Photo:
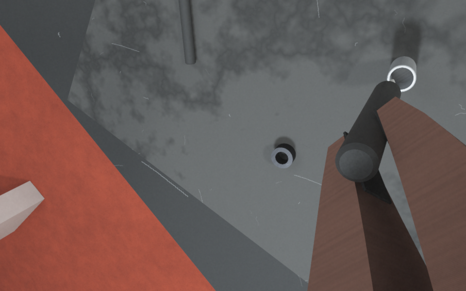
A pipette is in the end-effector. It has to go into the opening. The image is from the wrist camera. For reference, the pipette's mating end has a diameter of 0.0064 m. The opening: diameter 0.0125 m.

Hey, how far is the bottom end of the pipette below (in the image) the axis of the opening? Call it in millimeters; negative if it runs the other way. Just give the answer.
-16.1

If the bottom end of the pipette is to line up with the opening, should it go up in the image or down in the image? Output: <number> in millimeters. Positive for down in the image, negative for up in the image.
16.1

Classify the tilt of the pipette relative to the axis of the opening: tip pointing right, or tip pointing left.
Right

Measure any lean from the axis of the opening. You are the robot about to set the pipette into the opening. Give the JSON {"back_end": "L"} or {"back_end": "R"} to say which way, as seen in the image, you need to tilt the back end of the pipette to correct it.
{"back_end": "R"}

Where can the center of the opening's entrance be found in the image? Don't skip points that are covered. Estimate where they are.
(401, 78)

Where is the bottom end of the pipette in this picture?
(392, 80)

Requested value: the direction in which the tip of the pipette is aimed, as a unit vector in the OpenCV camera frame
[0.43, -0.35, 0.83]

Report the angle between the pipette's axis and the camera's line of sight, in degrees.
12 degrees

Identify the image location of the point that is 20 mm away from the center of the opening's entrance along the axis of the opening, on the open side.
(400, 86)

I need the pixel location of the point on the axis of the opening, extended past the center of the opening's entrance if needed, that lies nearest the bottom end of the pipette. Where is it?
(393, 124)
